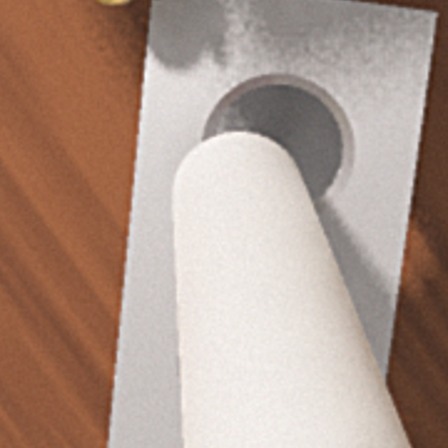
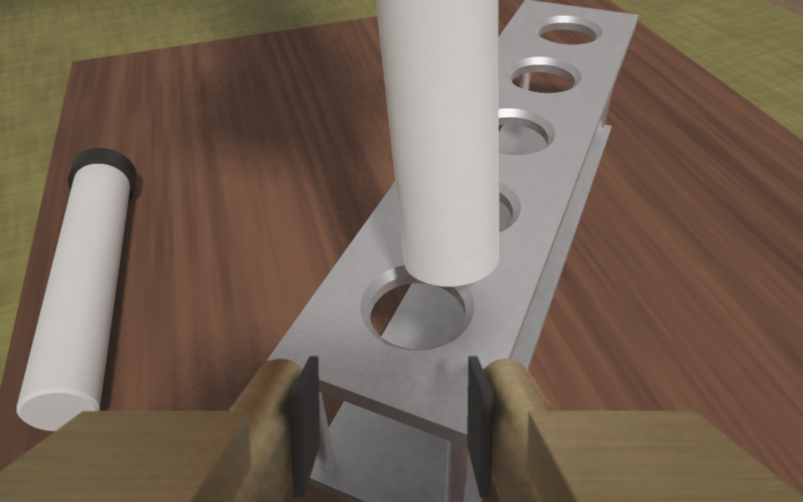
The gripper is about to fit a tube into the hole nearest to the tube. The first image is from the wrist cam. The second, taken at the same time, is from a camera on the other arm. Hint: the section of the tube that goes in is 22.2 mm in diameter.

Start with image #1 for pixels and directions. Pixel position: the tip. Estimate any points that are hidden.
[238, 193]
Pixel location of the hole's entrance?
[278, 150]
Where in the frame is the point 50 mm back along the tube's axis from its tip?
[264, 312]
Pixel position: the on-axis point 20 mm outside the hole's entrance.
[277, 165]
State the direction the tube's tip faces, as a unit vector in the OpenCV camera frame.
[-0.18, -0.33, 0.93]
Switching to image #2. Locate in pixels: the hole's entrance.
[417, 304]
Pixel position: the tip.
[451, 261]
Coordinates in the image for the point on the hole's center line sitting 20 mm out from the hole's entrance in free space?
[416, 244]
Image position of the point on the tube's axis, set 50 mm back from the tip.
[439, 45]
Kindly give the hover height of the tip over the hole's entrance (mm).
11 mm
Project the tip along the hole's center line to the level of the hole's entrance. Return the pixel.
[450, 292]
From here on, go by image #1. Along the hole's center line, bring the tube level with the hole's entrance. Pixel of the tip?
[240, 183]
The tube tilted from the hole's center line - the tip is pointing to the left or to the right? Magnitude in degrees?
left, 6°
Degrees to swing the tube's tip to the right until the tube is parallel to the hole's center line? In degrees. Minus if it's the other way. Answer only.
6
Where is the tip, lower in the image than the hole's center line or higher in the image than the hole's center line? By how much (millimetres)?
lower, 6 mm
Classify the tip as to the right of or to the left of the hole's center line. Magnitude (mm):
left, 7 mm
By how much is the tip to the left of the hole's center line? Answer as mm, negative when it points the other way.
7
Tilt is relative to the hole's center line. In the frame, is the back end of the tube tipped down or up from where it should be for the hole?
down
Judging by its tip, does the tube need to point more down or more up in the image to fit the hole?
down
